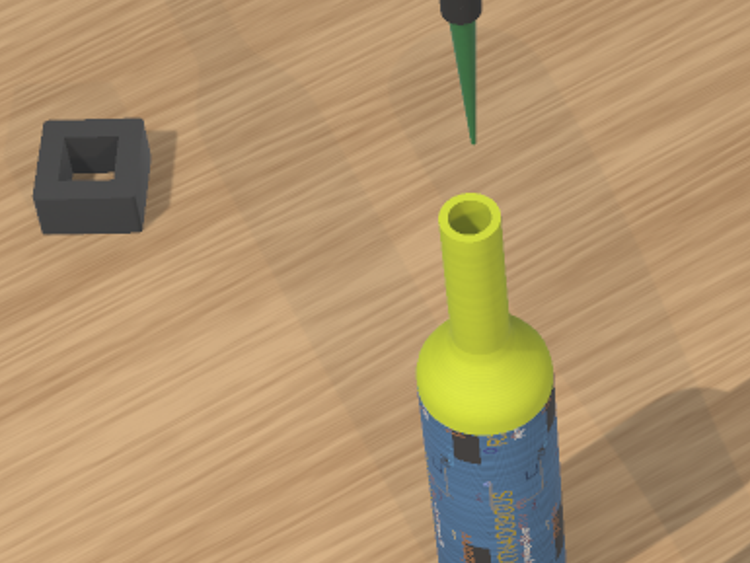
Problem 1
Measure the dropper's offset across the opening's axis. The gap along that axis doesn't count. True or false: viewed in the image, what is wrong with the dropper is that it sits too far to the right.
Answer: True

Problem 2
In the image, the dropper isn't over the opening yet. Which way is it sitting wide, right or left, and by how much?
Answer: Right, 2 mm

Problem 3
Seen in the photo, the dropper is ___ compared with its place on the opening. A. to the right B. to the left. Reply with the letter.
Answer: A

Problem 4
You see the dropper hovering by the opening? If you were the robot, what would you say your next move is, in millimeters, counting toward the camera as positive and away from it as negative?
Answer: -5 mm

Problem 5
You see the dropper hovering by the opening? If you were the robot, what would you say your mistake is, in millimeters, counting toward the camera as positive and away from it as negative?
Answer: +5 mm
